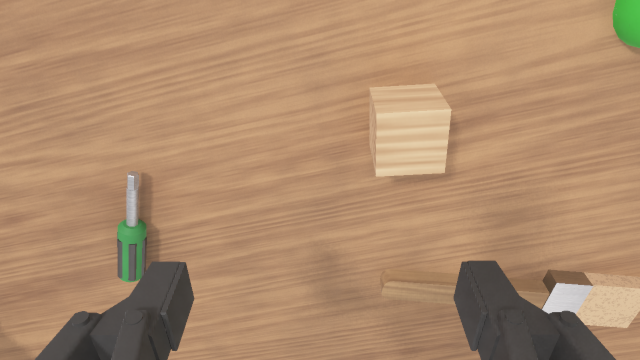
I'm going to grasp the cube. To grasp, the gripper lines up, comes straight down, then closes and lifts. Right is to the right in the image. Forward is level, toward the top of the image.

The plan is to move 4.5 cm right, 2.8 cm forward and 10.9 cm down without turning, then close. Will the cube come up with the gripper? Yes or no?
Yes
